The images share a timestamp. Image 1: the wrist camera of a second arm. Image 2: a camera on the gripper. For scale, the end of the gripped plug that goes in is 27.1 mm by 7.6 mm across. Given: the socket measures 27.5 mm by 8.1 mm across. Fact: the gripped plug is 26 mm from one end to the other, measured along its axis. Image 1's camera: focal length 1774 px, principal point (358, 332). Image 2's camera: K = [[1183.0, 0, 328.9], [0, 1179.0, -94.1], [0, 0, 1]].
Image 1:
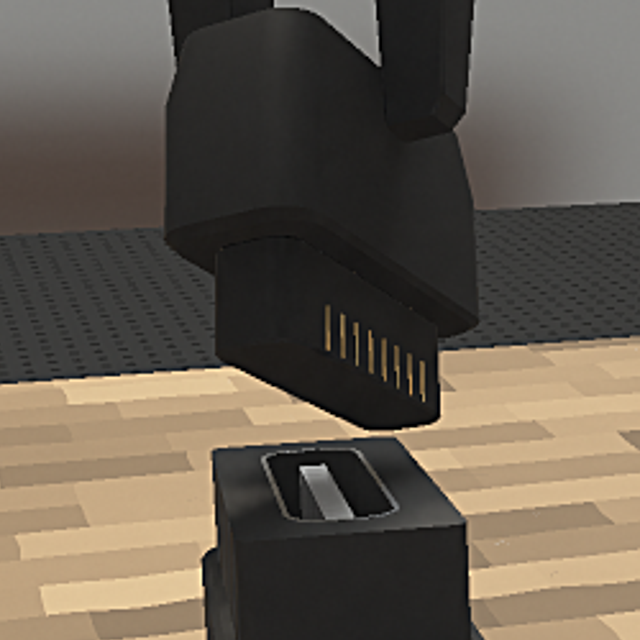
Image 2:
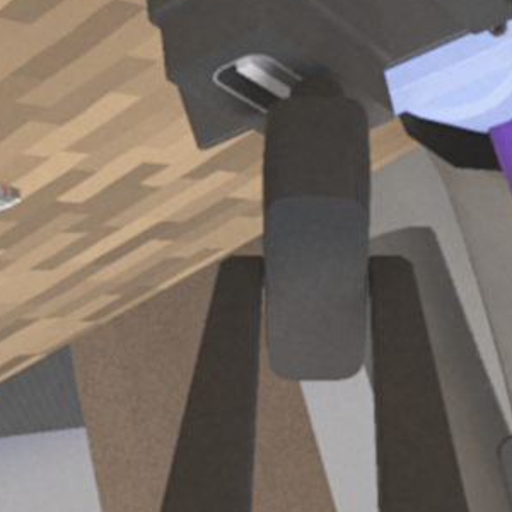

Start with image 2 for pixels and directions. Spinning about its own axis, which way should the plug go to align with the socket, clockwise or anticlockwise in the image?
It should go anticlockwise.
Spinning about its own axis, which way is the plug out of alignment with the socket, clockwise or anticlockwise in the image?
It's out clockwise.
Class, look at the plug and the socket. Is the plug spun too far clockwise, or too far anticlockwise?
clockwise
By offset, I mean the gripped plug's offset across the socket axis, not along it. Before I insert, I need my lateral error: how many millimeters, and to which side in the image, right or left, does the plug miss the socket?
2.5 mm, right
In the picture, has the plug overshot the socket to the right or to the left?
It has overshot to the right.
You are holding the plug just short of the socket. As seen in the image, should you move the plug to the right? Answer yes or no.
No
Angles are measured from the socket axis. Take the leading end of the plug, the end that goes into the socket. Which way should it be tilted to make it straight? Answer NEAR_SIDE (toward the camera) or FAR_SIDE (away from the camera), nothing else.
NEAR_SIDE
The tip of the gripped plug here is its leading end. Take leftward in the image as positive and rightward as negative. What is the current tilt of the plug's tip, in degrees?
-8°
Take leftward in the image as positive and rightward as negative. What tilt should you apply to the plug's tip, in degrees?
8°
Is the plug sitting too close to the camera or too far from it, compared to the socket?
Too far
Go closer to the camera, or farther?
Closer.
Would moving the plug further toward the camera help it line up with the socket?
Yes
